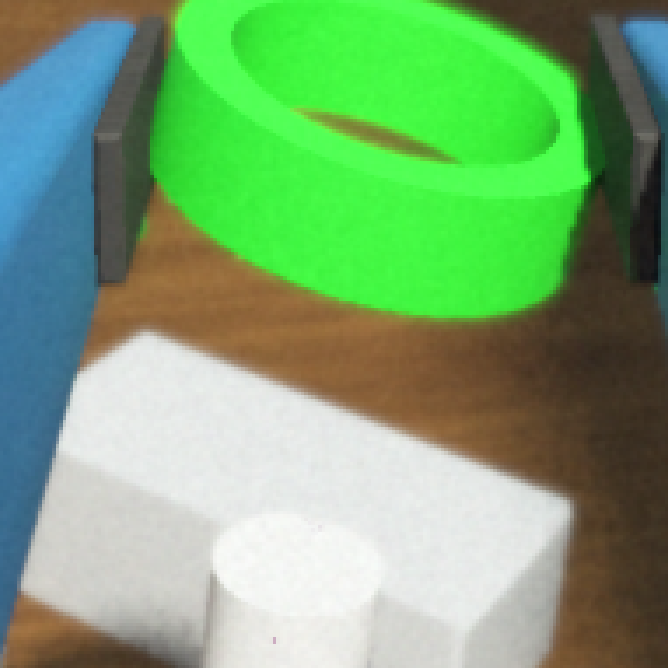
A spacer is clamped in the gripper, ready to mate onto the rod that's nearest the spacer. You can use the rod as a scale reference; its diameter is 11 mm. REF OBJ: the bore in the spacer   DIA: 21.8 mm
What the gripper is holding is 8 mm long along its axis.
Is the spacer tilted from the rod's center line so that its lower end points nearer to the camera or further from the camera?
further

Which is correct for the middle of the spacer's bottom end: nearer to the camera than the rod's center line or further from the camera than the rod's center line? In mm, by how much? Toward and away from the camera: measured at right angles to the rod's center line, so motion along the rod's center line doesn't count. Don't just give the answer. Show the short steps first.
Lower end at (359, 192), rod at (297, 563)
Gap along the axis ≈ 22.9 mm
Pushed straight on, it lands at (319, 505)
Its miss has a component of 60.3 px further from the camera
Scale that way ≈ 8.74 px/mm
Offset = 60.3 / 8.74 = 6.9 mm
Answer: 6.9 mm further

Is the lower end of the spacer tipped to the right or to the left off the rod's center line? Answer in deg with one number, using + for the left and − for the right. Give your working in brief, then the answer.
Lower end at (359, 192)
10 mm back along its center line: (403, 55)
If it were straight, that would be at (378, 46)
The difference has a component of 25.8 px to the right
At about 15.75 px/mm, that's 25.8 / 15.75 = 1.6 mm
Its upper end leans asin(1.6 / 10) = 9° that way, so its lower end points to the left
Answer: 9

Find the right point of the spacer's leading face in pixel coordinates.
(570, 252)

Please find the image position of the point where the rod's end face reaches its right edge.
(382, 574)

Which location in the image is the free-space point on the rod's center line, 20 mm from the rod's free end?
(333, 278)

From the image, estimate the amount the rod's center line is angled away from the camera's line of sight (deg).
56
